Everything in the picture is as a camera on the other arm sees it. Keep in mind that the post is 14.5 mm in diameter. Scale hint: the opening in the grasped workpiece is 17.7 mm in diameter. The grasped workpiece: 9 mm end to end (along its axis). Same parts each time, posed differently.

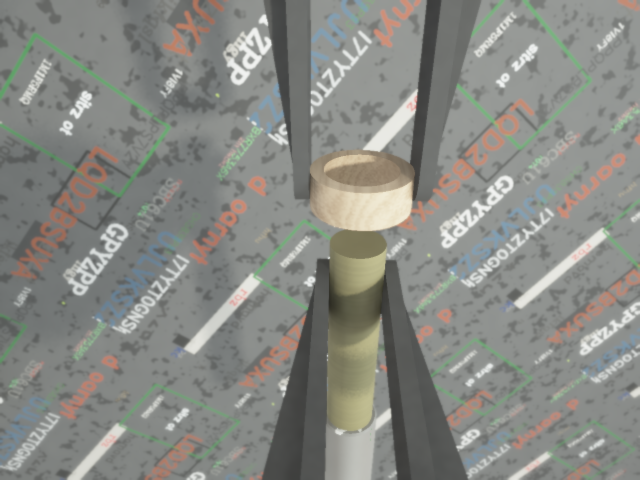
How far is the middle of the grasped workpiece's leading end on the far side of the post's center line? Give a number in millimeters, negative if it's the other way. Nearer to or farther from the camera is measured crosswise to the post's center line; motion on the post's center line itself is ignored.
0.0
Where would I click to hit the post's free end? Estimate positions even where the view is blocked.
(358, 242)

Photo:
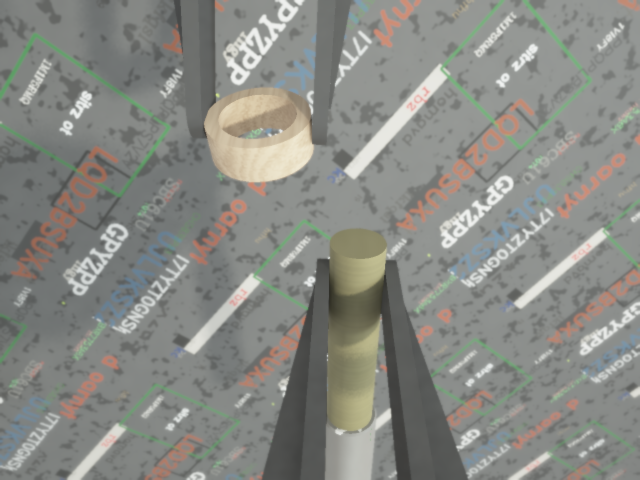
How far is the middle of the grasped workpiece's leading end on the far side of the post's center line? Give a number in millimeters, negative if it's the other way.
6.6
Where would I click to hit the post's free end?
(358, 242)

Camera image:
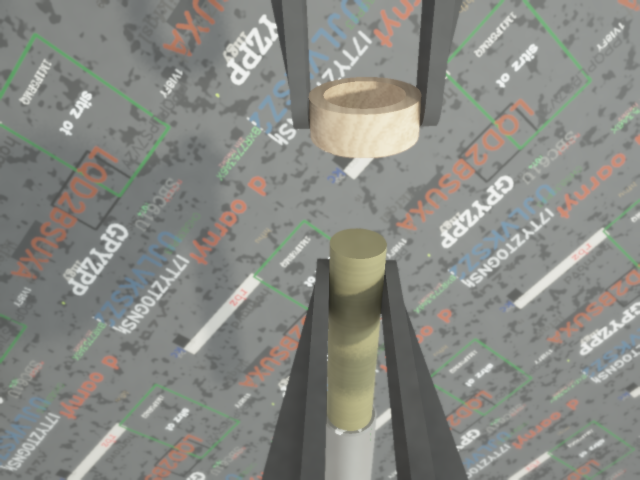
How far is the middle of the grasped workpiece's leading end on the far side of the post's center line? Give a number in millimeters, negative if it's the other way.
2.0
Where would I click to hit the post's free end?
(358, 242)

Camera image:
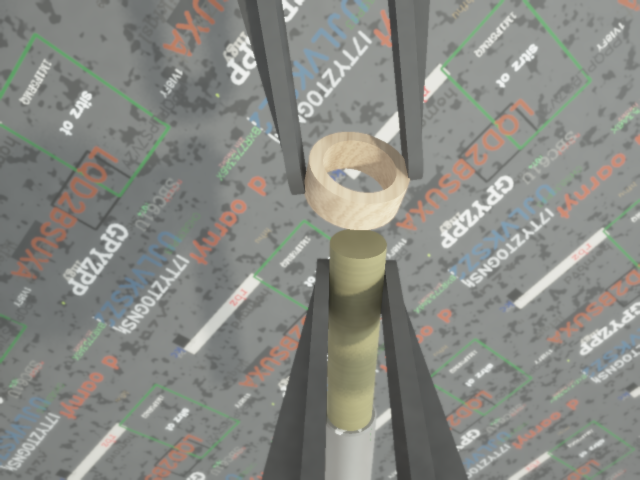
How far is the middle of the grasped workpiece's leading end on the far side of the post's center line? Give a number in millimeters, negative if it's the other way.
5.1
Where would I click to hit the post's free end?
(358, 242)
